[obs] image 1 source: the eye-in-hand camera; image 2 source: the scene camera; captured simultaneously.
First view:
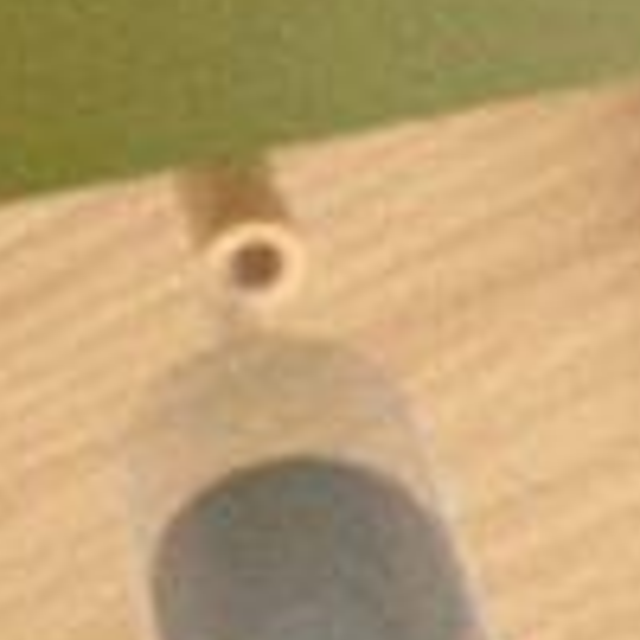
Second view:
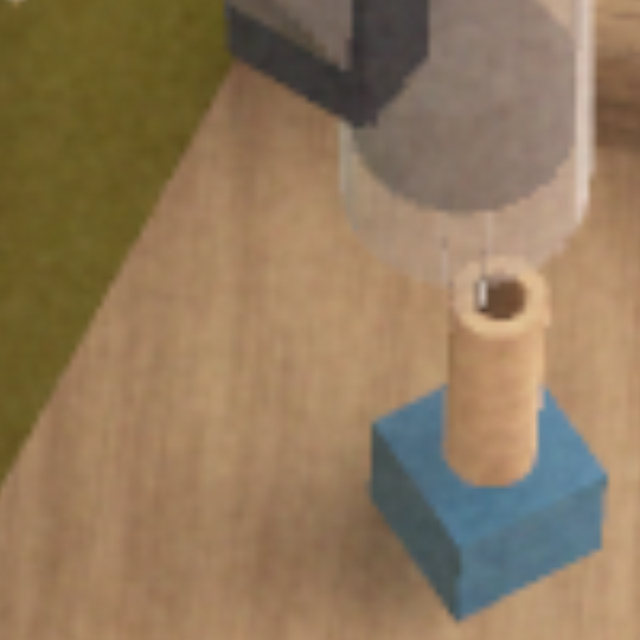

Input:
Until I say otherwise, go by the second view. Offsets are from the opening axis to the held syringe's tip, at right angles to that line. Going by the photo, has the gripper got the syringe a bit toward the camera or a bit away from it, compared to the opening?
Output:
A bit toward the camera, 1.9 mm.
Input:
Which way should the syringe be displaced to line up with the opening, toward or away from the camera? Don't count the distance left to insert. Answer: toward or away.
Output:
away
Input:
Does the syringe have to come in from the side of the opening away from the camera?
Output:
No
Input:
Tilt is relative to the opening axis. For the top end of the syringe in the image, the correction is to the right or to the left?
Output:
right
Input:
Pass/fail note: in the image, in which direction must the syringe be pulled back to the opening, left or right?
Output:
Right
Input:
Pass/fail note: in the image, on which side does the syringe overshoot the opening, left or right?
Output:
Left
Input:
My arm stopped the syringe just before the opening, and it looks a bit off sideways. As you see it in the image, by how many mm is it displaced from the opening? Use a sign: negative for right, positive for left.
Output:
+2.6 mm
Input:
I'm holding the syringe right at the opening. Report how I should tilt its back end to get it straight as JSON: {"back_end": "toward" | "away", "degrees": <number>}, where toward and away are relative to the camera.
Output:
{"back_end": "away", "degrees": 3}
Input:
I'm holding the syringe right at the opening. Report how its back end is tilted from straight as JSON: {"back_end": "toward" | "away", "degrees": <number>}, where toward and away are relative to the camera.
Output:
{"back_end": "toward", "degrees": 3}
